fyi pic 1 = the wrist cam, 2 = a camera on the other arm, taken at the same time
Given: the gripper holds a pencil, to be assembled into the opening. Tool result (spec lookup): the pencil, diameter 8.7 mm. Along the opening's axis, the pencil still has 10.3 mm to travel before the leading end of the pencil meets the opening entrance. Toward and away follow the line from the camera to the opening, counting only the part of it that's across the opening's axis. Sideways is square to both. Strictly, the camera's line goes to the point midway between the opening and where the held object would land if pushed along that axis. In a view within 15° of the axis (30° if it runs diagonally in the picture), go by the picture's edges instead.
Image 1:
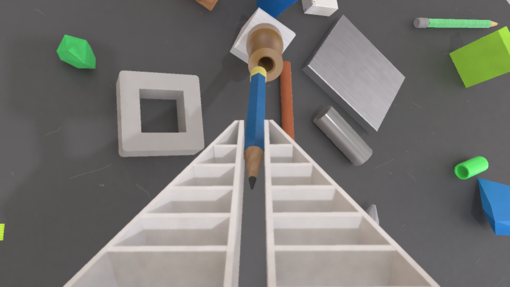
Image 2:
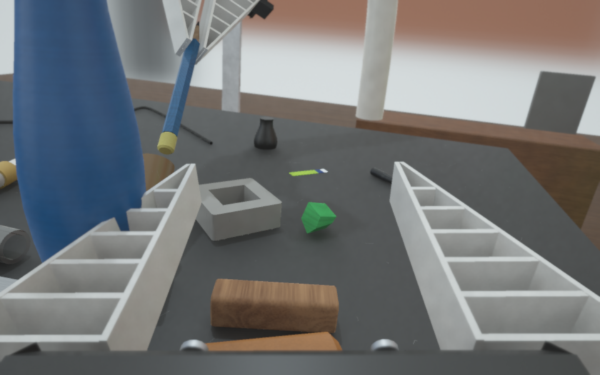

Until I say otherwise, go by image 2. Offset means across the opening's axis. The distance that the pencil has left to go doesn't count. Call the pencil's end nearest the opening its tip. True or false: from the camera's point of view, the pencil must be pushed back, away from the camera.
False
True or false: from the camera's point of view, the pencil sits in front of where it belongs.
False
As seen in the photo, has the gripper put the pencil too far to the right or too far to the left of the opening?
It has put it too far to the right.
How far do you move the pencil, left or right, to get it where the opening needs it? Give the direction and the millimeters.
3.7 mm left
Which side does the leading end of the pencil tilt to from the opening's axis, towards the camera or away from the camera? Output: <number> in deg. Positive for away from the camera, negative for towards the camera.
0
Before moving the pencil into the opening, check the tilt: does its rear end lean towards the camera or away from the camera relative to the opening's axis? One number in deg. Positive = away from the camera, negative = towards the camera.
0
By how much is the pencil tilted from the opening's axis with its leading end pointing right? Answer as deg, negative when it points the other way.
-1
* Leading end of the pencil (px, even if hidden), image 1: (258, 73)
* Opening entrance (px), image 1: (265, 65)
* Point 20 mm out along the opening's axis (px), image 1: (266, 78)
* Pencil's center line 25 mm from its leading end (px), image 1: (257, 91)
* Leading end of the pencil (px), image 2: (165, 151)
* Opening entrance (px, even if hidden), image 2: (154, 164)
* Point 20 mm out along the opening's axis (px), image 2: (162, 132)
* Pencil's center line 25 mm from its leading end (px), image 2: (174, 114)
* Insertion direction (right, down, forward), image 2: [-0.04, 0.88, -0.47]
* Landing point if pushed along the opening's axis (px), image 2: (161, 167)
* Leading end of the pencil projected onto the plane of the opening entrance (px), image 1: (258, 66)
